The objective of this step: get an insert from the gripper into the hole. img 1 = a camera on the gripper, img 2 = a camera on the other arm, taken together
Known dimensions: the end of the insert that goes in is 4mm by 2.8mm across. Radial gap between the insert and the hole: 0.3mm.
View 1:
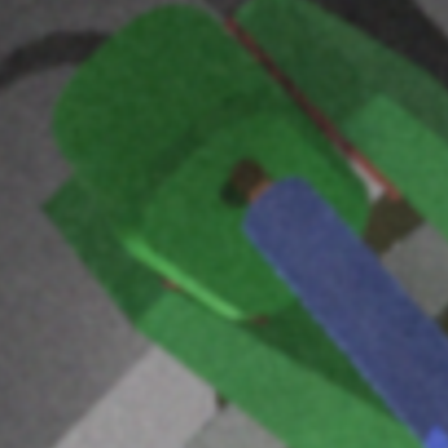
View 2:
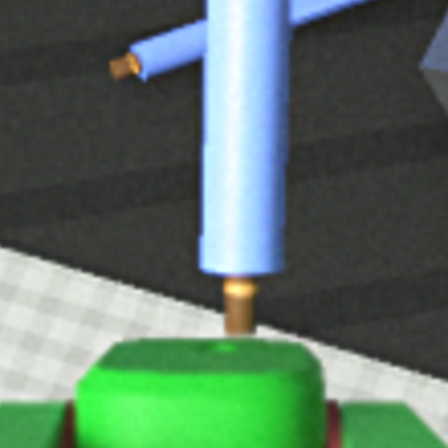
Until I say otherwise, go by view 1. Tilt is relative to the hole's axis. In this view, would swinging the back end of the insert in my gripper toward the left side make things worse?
No
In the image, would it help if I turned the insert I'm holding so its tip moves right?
Yes
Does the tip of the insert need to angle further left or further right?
Further right
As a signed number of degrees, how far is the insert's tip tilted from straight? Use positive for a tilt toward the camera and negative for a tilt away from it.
+3°
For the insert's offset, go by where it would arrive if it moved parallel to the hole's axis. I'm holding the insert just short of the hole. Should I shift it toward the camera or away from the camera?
I should shift it away from the camera.
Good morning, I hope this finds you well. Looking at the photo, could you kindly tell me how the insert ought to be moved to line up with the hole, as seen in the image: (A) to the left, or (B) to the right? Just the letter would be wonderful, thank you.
A
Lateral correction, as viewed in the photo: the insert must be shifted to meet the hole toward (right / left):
Left
